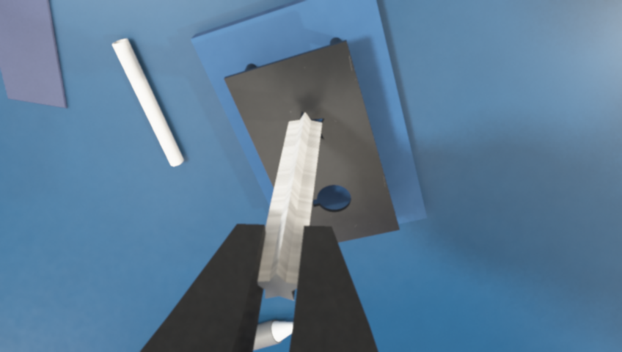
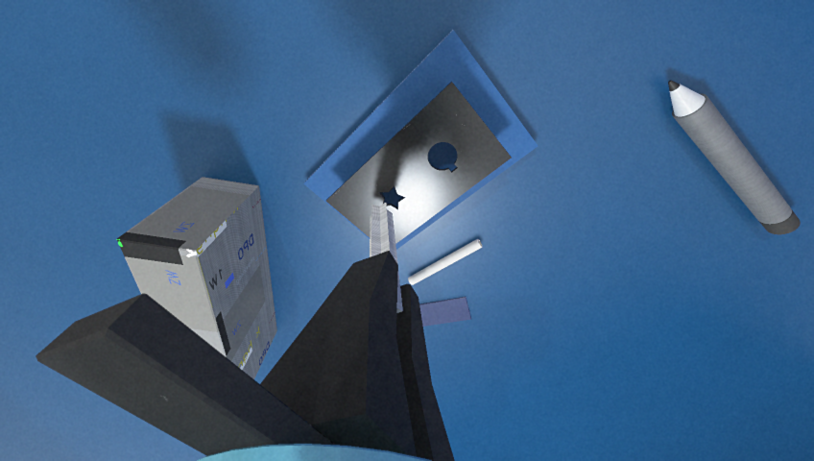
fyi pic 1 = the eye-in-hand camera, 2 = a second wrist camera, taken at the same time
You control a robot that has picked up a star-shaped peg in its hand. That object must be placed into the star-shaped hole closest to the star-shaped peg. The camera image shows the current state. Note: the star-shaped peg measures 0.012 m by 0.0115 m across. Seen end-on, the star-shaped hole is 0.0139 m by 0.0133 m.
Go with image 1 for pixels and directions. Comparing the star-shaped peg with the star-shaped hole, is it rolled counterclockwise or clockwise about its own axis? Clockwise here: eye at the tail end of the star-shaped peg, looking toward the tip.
Clockwise
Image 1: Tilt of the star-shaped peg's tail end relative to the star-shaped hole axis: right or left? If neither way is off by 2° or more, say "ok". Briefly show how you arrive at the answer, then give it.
Tip at (305, 126)
50 mm back along its center line: (288, 230)
If it were straight, that would be at (293, 212)
The difference has a component of 3.8 px left
At about 3.61 px/mm, that's 3.8 / 3.61 = 1.1 mm
Its tail end leans asin(1.1 / 50) = 1° that way, so its tip points right
=> ok
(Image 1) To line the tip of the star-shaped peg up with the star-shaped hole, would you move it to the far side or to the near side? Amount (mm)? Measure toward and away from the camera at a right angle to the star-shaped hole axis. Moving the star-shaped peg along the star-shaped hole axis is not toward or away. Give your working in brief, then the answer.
Image 1: tip at (305, 126), star-shaped hole at (308, 128)
Image 2: tip at (380, 211), star-shaped hole at (391, 198)
Let g be the gap along the axis, d the offset away from image 1's camera, and s the offset to the right in image 1
s ≈ -1.0 mm
In image 1 it looks -0.6 mm out along the axis: 0.47 g + 0.88 d + 0.01 s = -0.6
In image 2 it looks 7.9 mm out along the axis: 0.48 g - 0.42 d - 0.77 s = 7.9
Solving: g = 9.7 mm, d = -5.9 mm
=> 5.9 mm to the far side
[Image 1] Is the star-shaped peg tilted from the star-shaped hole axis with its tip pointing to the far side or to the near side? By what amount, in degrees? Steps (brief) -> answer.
Tip at (305, 126)
50 mm back along its center line: (288, 230)
If it were straight, that would be at (293, 212)
The difference has a component of 19.3 px to the far side
At about 2.77 px/mm, that's 19.3 / 2.77 = 7.0 mm
Its tail end leans asin(7.0 / 50) = 8° that way, so its tip points to the near side
=> 8° to the near side
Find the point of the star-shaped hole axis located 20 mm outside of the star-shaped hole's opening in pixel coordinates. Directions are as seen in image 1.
(304, 155)
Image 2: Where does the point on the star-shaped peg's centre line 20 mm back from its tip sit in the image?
(381, 232)
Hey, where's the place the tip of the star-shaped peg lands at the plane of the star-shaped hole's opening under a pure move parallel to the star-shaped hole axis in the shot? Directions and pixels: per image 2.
(382, 202)
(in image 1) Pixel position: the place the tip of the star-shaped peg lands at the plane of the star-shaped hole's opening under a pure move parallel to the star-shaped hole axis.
(307, 115)
